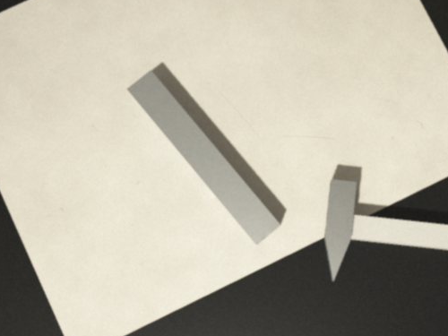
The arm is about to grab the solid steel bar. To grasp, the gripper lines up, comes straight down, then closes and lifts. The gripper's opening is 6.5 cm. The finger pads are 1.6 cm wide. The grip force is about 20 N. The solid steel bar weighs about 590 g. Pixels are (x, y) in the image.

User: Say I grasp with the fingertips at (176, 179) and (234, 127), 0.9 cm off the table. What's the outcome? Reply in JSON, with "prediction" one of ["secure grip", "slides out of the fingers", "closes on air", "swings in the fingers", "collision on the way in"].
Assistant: {"prediction": "secure grip"}
